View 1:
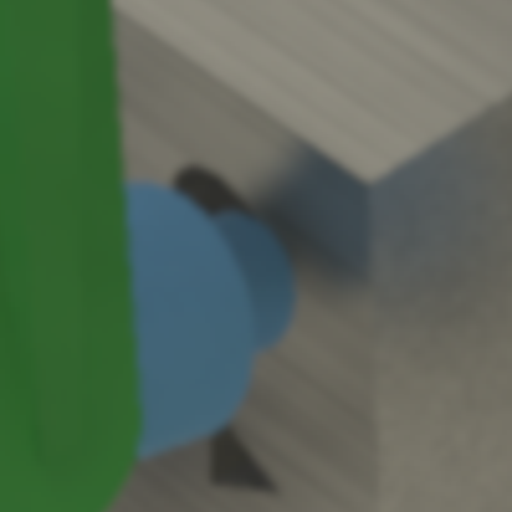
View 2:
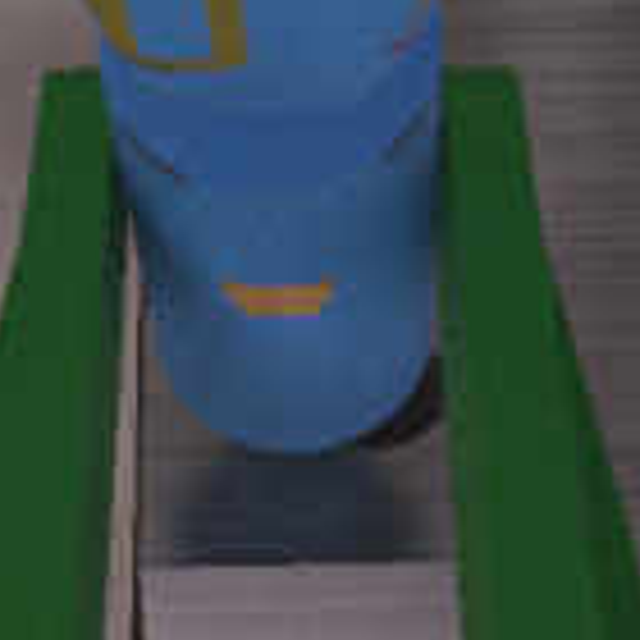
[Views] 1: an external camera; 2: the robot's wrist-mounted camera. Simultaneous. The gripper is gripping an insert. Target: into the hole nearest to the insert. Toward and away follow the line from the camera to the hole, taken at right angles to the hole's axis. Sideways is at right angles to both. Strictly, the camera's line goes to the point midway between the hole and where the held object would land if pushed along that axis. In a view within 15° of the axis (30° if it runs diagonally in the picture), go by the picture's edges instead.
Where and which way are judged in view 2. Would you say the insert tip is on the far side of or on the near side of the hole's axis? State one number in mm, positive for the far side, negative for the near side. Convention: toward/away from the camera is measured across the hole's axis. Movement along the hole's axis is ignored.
-0.4
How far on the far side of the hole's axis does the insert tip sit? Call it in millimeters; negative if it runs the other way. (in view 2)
-0.4
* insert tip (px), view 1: [246, 280]
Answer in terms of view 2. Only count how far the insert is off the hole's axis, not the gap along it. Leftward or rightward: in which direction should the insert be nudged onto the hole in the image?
Rightward
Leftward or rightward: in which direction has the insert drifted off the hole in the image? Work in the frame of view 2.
Leftward
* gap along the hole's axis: 2.0 mm
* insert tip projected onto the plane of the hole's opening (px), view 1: [270, 265]
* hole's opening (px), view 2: [372, 387]
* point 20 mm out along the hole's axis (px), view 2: [377, 145]
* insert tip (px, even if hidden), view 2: [297, 369]
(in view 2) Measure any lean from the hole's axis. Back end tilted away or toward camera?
toward
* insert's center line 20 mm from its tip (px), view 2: [285, 222]
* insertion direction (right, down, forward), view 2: [0.02, 0.76, 0.65]
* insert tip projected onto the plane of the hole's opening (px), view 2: [297, 391]
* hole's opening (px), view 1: [221, 232]
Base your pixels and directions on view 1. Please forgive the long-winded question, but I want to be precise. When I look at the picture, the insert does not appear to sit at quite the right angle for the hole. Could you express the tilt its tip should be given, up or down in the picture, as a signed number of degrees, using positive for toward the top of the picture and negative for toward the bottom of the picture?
+10°
